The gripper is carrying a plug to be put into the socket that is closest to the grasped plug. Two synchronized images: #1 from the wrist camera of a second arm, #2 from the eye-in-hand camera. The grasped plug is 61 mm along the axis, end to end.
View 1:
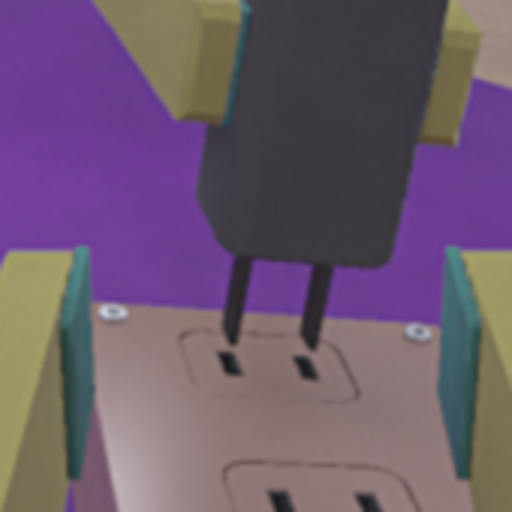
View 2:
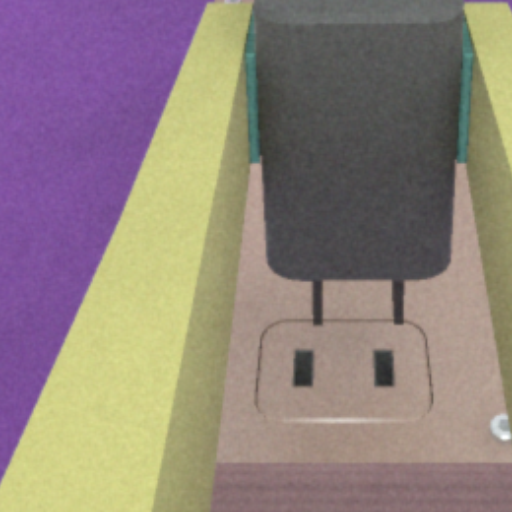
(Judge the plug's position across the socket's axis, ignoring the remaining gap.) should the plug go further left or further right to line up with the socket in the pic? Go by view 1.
further right

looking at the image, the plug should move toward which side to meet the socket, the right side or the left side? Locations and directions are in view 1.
the right side

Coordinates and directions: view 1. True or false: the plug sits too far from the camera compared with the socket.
False

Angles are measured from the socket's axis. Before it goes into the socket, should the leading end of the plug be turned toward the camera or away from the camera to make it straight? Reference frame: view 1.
away

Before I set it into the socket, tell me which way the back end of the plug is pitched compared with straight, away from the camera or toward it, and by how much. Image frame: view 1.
Away from the camera by 2°

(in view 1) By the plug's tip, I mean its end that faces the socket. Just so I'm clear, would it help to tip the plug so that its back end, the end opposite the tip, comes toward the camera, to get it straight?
Yes
